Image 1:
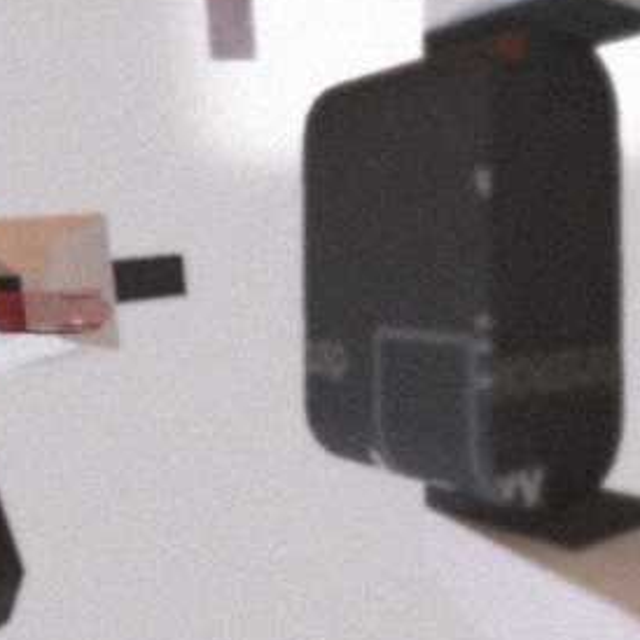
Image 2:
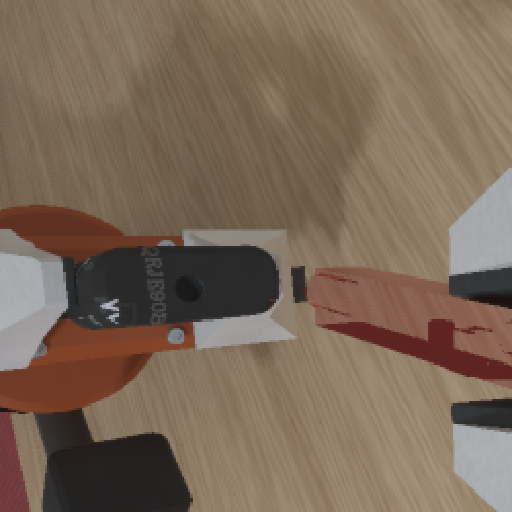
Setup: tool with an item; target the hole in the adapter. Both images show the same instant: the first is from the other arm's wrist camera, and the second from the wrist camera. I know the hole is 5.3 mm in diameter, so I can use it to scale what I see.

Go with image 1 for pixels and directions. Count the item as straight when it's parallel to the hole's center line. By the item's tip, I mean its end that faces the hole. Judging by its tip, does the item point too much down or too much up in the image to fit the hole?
up
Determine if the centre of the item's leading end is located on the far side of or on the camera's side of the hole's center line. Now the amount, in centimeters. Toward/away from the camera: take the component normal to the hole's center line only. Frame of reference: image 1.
0.43 cm to the camera's side
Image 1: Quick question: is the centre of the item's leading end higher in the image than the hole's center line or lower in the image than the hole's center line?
Lower
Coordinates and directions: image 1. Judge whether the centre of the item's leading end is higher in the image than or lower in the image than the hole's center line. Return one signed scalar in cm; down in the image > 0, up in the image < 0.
+0.45
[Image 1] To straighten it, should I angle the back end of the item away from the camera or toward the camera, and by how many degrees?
Away from the camera, 11 degrees
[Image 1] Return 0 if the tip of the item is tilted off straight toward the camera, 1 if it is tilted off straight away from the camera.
1
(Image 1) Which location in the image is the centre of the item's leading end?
(96, 311)
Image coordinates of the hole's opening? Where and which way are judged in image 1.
(350, 287)
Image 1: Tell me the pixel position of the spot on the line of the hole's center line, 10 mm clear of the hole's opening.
(298, 286)
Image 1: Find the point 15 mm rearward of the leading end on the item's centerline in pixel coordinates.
(45, 311)
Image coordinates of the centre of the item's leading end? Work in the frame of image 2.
(319, 290)
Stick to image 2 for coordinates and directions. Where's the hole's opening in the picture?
(189, 288)
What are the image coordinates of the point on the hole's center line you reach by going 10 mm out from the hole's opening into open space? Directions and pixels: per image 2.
(208, 284)
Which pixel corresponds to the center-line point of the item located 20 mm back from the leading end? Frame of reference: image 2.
(402, 311)
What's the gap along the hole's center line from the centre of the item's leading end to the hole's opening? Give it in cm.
5.99 cm
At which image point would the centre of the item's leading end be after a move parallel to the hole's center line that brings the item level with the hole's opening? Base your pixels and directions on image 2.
(170, 313)
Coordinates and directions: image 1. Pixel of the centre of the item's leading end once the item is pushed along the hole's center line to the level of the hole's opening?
(309, 331)
